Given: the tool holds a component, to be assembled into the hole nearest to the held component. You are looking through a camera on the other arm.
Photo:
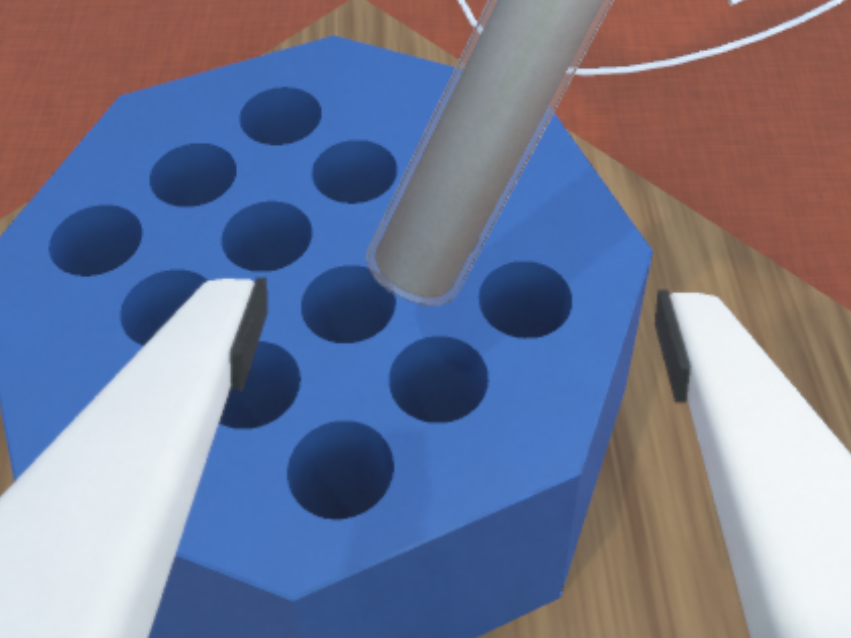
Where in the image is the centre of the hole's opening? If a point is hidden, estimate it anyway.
[438, 378]
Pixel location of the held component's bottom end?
[410, 276]
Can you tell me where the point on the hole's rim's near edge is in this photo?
[440, 423]
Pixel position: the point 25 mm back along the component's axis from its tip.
[473, 152]
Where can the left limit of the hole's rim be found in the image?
[388, 380]
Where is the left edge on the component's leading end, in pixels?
[368, 261]
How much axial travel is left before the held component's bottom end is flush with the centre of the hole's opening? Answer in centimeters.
2.7 cm
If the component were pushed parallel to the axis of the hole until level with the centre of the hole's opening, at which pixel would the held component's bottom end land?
[414, 367]
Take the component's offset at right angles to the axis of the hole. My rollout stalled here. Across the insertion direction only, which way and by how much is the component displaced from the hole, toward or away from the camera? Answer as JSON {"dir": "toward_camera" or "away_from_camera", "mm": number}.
{"dir": "away_from_camera", "mm": 3}
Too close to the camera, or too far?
Too far.
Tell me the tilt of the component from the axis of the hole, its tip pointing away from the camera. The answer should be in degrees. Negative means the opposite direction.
-19
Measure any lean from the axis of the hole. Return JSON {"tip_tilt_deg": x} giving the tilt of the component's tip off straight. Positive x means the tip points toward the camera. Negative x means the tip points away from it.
{"tip_tilt_deg": 19}
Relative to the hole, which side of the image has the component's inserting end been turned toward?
Left
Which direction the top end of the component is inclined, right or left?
It is inclined to the right.
